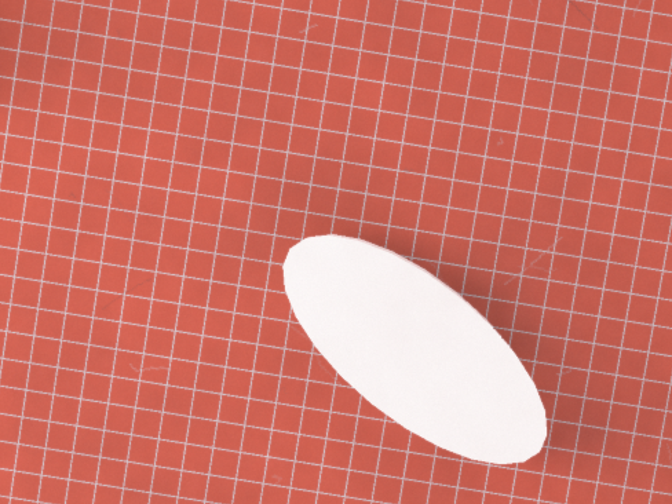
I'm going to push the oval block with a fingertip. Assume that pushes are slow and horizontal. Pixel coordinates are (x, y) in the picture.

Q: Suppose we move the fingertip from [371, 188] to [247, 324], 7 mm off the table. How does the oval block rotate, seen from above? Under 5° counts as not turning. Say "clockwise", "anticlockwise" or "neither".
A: anticlockwise
